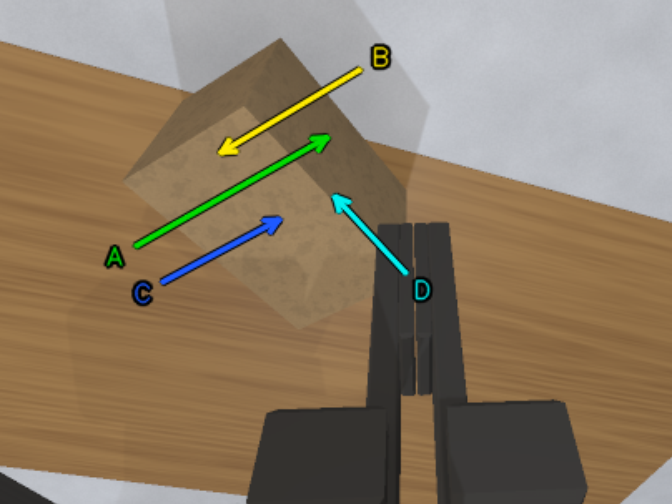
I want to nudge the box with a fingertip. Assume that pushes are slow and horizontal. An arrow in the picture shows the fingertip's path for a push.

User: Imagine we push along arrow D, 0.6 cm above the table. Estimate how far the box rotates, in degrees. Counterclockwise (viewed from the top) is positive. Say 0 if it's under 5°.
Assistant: 0
